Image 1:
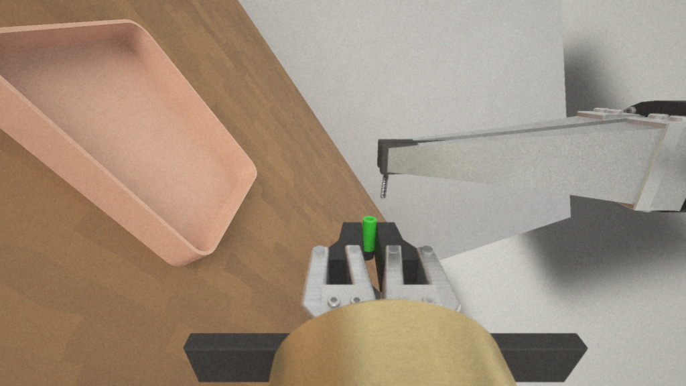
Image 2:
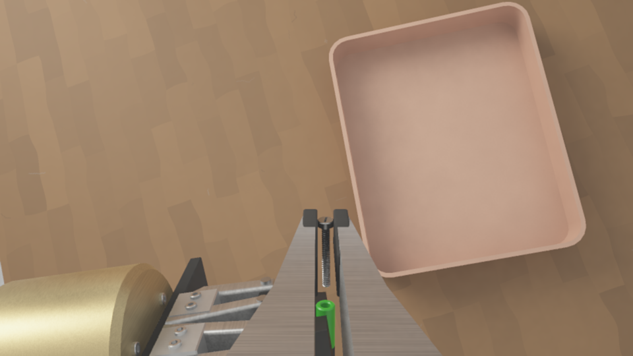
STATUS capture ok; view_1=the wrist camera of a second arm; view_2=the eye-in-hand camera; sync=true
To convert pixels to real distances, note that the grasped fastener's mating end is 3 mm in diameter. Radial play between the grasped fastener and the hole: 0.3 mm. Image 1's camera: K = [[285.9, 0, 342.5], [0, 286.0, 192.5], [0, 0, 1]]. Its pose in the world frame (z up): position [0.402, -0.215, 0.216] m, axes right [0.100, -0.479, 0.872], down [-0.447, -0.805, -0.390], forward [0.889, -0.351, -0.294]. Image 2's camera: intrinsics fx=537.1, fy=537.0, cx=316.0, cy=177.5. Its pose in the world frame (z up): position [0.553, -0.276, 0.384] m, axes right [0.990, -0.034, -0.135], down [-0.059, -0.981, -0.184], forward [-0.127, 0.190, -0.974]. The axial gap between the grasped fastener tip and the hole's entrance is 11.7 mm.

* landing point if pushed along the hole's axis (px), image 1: [381, 218]
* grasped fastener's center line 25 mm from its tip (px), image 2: [325, 222]
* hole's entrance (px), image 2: [325, 304]
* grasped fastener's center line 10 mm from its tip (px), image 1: [385, 178]
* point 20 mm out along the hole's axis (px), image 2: [325, 256]
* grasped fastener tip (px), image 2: [326, 285]
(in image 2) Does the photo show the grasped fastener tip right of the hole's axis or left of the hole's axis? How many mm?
right, 0.3 mm
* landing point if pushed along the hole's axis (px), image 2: [326, 313]
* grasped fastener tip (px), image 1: [382, 197]
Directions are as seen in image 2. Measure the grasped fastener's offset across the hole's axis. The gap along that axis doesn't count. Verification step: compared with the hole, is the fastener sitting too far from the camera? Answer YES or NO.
NO
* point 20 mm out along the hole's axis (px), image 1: [372, 182]
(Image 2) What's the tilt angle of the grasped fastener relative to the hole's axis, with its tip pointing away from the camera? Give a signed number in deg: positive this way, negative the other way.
2
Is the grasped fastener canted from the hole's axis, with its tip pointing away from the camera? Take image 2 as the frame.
yes
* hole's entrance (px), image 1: [369, 218]
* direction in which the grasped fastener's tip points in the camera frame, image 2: [0.02, 0.93, 0.37]
